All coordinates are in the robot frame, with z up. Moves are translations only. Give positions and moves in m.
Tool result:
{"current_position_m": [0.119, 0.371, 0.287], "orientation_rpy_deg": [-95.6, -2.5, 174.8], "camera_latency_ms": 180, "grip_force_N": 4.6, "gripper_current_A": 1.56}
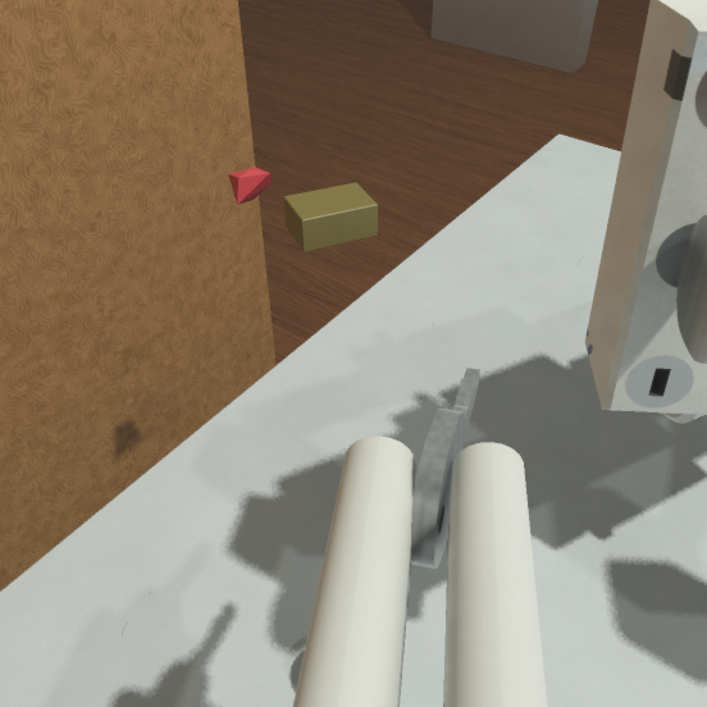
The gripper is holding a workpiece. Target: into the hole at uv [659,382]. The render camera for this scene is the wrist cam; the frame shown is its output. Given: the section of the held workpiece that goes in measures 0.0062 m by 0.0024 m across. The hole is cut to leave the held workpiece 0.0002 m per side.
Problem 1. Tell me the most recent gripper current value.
1.56 A
